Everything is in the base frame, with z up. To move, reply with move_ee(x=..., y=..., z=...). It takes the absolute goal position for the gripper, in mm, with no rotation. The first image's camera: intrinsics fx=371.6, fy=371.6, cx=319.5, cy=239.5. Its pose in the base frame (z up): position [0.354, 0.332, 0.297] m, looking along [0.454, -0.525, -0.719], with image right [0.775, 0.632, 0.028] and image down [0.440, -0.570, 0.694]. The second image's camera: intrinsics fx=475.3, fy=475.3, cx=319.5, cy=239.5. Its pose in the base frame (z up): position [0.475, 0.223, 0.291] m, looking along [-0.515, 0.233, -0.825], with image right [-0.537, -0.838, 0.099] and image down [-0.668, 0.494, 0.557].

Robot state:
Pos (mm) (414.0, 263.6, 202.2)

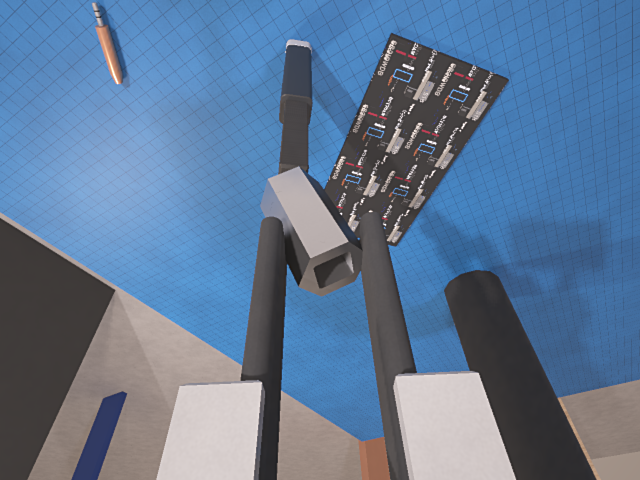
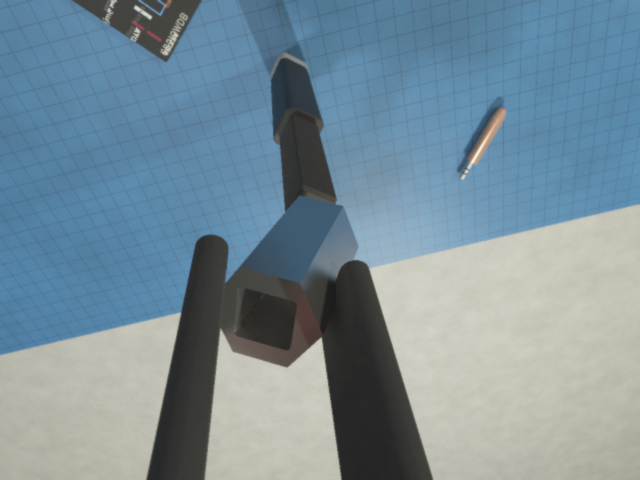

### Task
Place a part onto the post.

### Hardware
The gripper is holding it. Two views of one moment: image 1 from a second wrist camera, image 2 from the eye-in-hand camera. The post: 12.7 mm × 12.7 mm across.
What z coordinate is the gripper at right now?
202.2
